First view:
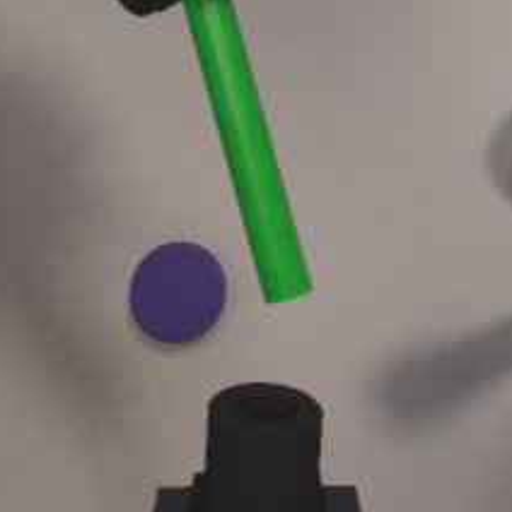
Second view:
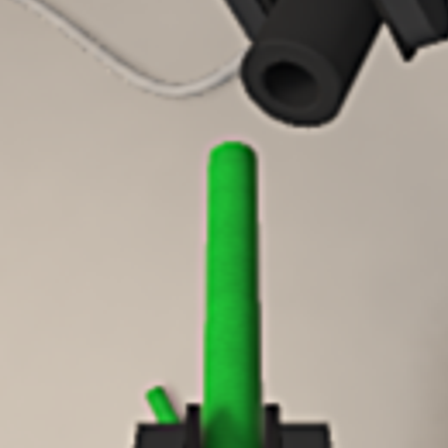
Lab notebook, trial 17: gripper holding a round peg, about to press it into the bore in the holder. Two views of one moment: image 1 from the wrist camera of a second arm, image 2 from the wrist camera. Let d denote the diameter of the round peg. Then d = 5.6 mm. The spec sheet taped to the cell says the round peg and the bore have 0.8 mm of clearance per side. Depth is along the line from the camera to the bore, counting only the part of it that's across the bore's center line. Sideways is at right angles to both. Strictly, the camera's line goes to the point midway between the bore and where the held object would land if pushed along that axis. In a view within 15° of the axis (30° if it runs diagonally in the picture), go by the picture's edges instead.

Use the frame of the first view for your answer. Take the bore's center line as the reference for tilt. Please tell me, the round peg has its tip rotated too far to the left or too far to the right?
Too far to the right.
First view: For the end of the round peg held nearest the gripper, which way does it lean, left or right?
left
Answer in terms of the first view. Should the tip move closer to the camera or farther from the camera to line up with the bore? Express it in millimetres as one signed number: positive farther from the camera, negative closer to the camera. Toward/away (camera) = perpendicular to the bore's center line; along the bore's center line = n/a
1
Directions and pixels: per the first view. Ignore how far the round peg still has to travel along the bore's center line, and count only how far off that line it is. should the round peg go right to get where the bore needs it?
no
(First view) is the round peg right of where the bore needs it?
yes
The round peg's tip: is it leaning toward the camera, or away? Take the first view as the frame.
toward
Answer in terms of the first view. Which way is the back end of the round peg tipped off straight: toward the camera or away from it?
The back end is tipped away from the camera.
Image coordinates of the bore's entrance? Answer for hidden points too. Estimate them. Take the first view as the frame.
(265, 405)
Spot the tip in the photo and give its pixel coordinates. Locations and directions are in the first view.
(289, 296)
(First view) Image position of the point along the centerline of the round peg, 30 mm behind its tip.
(219, 42)
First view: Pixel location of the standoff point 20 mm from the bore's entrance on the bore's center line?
(275, 236)
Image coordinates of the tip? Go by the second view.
(232, 159)
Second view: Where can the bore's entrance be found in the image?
(290, 86)
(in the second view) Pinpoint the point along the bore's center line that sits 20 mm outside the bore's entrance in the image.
(226, 202)
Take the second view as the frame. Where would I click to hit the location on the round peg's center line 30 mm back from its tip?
(232, 389)
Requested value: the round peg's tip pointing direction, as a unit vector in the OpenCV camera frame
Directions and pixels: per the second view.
[-0.01, -0.55, 0.83]
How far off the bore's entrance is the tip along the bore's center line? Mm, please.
13 mm
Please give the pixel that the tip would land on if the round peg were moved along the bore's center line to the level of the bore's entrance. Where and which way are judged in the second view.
(274, 85)
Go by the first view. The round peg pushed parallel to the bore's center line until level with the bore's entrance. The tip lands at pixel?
(282, 408)
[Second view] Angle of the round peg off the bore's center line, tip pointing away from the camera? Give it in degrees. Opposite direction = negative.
8.2
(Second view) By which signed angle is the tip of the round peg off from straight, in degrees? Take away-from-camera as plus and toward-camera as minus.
+8.2°
